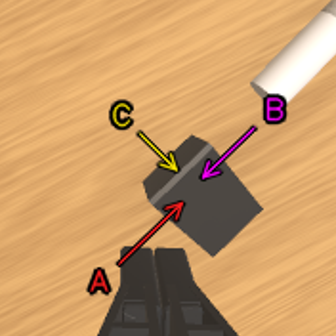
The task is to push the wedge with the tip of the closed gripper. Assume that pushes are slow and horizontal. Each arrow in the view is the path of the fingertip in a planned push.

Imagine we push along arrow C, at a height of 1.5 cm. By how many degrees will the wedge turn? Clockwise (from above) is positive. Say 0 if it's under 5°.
0
